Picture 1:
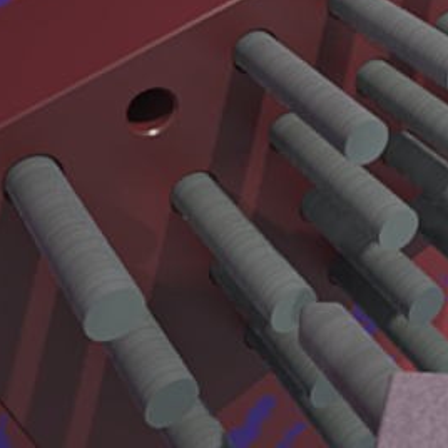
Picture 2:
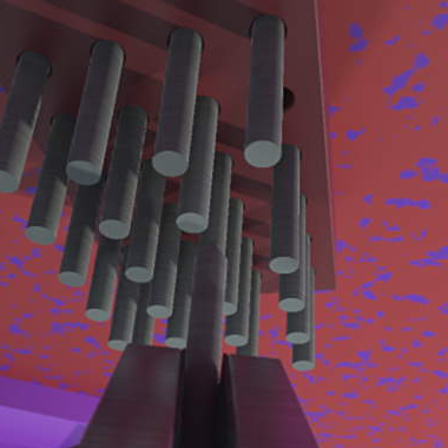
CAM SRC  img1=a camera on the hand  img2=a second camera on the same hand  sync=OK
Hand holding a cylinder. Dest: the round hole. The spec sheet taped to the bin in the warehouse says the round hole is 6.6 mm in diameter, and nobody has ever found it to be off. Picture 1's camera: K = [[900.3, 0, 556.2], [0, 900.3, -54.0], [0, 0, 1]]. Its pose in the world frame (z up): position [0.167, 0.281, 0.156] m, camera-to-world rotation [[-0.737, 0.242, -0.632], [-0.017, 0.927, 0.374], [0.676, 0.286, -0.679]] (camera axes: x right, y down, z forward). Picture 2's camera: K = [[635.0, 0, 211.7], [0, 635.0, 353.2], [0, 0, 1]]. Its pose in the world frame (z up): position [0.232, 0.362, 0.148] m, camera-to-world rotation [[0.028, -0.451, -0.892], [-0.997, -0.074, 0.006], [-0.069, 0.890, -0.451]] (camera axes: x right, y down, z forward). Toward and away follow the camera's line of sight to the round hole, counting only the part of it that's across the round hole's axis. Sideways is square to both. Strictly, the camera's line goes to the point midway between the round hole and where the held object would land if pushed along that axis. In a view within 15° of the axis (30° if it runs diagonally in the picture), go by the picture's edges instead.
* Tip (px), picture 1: (306, 309)
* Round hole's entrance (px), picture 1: (152, 111)
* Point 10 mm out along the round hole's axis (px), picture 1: (179, 141)
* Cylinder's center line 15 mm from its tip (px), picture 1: (371, 383)
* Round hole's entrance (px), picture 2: (278, 100)
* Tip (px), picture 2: (212, 244)
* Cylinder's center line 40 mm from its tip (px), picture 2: (196, 435)
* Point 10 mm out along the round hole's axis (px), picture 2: (277, 133)
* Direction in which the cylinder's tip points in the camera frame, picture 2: [0.07, -0.89, 0.45]
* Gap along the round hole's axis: 37.7 mm
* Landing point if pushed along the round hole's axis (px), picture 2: (223, 108)
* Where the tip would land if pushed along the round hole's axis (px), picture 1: (186, 170)
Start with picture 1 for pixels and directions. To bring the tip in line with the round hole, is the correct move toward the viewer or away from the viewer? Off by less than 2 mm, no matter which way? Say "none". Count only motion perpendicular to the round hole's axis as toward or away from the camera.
Toward
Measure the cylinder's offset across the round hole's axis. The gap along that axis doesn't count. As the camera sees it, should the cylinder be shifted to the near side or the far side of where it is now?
the near side
